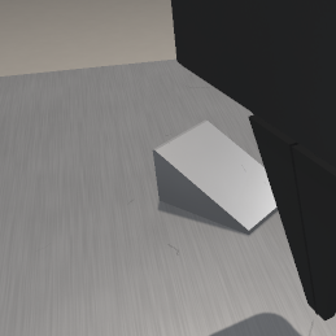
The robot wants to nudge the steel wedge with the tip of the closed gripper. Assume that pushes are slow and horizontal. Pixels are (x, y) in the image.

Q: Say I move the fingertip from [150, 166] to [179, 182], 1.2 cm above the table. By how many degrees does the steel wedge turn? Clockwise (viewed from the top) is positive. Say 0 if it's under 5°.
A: -27
